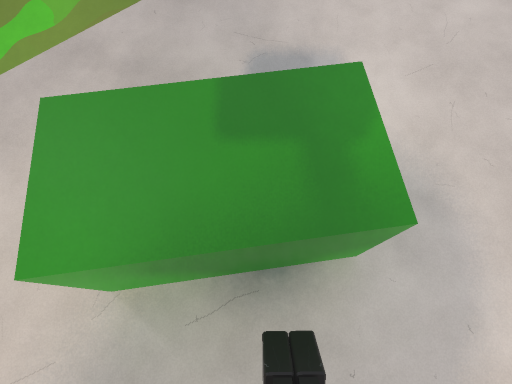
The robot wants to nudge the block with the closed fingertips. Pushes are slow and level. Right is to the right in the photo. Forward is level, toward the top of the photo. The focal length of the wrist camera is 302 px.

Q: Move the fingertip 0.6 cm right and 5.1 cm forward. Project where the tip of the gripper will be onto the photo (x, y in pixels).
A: [297, 208]

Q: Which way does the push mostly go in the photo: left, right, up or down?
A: up

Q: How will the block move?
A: It slides, and turns counterclockwise by about 20° (seen from above).

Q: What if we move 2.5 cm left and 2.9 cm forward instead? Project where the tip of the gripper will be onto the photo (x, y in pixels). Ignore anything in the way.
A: [215, 264]
